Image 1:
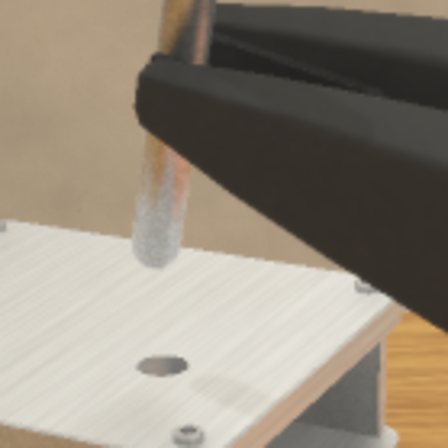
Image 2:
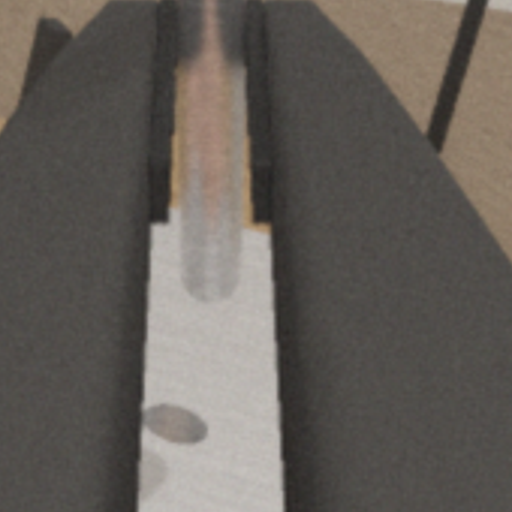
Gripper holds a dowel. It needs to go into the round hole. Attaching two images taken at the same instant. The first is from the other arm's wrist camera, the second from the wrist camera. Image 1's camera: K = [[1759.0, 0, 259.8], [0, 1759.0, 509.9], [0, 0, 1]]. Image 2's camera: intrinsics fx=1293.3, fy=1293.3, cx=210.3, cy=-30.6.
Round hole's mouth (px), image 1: (162, 365)
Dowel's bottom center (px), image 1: (153, 263)
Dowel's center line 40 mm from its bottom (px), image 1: (187, 10)
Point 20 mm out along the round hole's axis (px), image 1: (156, 231)
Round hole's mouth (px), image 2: (175, 423)
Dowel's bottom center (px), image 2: (210, 295)
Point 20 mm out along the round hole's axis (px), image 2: (221, 258)
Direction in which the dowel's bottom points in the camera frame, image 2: [0.00, 0.89, 0.46]
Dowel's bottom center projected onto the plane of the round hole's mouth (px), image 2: (175, 420)
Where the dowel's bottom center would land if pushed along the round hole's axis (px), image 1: (158, 365)
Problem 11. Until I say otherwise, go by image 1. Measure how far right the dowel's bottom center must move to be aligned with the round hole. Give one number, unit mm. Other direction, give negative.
+1
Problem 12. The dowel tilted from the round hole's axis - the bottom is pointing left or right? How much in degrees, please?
Left, 8°
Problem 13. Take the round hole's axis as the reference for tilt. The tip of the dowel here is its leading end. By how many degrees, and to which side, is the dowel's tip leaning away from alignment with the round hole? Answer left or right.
8 degrees, left
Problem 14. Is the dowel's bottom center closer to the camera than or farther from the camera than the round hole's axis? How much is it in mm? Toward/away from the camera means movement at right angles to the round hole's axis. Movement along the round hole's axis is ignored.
0 mm
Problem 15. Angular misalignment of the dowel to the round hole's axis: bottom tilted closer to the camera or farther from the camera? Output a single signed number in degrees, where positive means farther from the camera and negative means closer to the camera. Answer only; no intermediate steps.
+20
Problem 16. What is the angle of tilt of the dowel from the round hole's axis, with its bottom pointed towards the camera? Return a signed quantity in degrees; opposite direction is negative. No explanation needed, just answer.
-20
